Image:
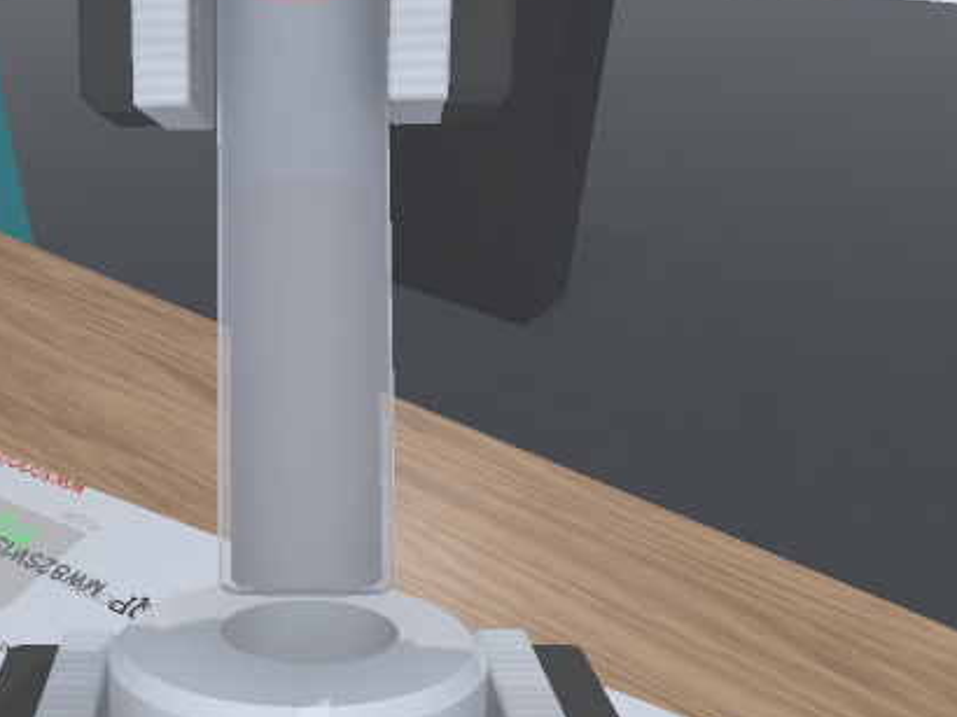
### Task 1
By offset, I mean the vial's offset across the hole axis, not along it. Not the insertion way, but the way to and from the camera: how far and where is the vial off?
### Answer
2.5 mm too close to the camera
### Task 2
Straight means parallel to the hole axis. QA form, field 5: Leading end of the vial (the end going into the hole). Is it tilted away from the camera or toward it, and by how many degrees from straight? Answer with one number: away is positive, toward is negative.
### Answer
-15°
